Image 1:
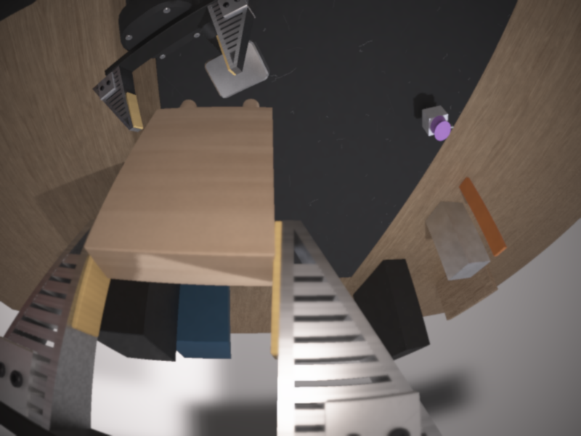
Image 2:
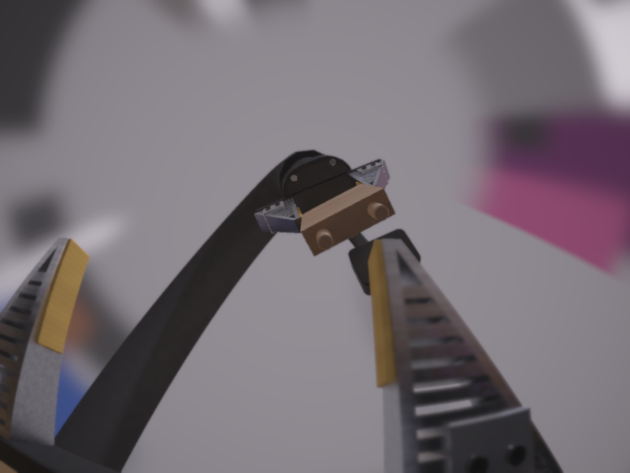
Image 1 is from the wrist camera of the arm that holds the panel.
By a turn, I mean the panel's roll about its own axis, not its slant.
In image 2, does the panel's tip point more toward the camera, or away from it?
toward
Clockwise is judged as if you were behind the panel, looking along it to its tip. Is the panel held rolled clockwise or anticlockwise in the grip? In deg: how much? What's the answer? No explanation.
5 degrees clockwise
